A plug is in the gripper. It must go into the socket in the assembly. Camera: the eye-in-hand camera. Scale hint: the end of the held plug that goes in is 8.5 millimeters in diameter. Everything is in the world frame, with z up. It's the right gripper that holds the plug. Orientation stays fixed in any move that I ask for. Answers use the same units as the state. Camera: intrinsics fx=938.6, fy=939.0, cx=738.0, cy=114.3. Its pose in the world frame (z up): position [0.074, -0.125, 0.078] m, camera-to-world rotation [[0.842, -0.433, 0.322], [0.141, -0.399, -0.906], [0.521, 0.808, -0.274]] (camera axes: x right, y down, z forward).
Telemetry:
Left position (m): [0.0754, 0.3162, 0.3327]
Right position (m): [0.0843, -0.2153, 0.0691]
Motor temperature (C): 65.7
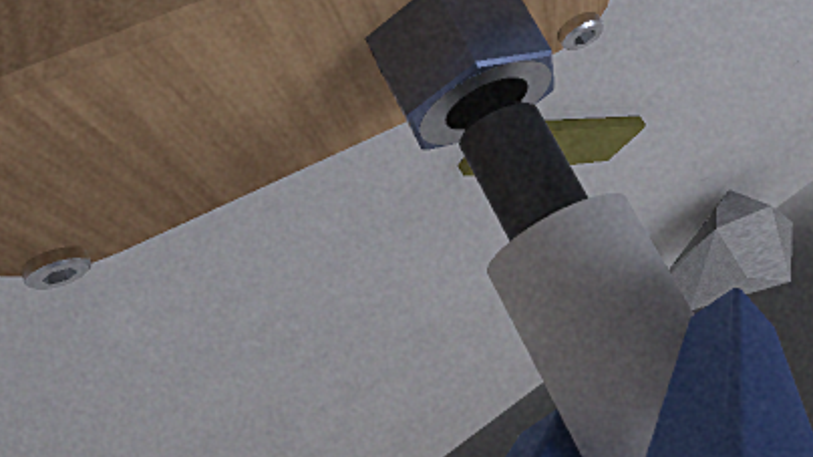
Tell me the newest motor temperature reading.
65.7 C

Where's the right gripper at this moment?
[0.0843, -0.2153, 0.0691]

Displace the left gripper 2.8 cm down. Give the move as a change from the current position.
[0.0000, 0.0000, -0.0280]
